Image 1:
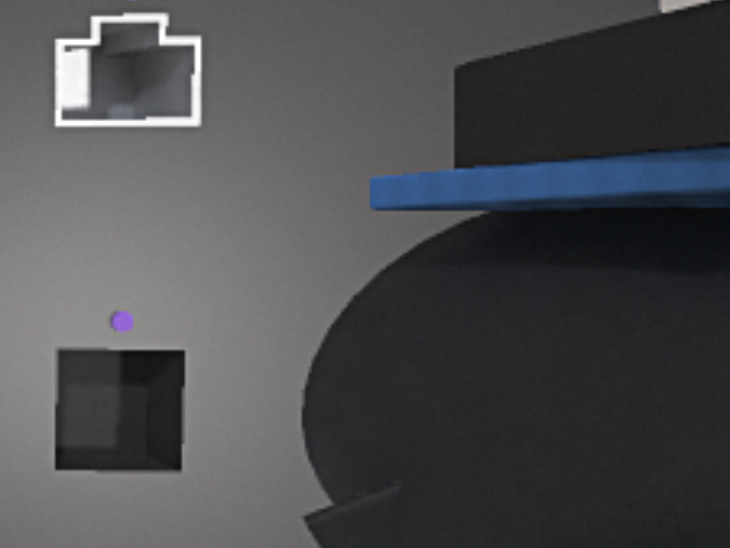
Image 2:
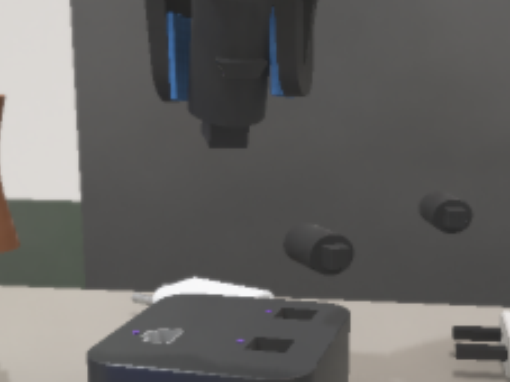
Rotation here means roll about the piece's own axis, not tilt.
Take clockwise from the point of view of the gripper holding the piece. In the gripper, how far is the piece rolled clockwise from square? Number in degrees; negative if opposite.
-28
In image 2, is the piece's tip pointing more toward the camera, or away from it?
Away
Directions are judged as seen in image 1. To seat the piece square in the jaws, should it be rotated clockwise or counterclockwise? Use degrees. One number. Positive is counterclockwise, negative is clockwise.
-28
